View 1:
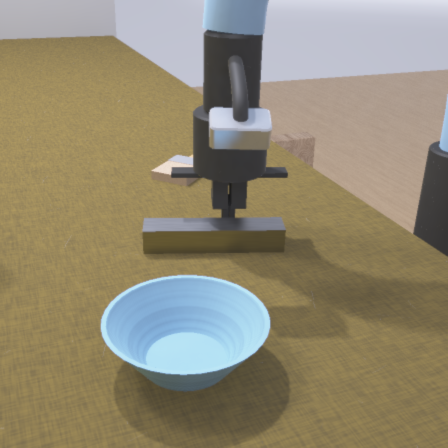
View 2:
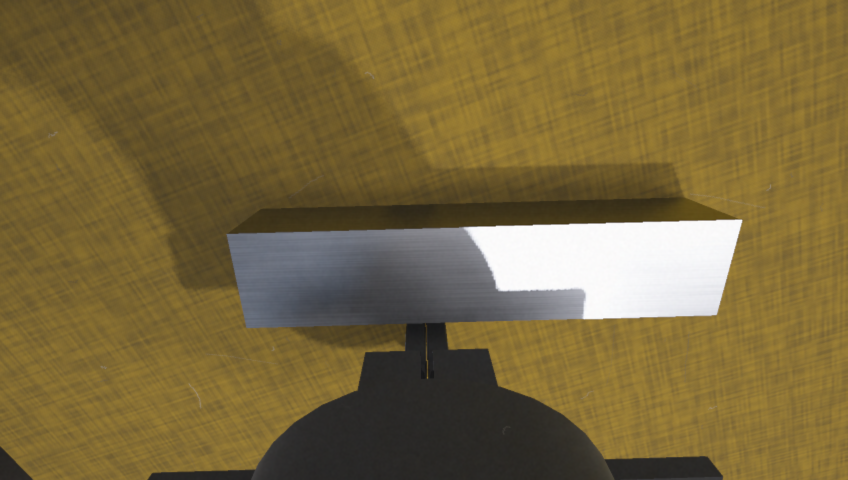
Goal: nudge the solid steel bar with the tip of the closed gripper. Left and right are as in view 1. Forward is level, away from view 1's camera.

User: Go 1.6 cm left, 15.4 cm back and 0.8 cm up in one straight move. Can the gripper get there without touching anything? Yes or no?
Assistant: No
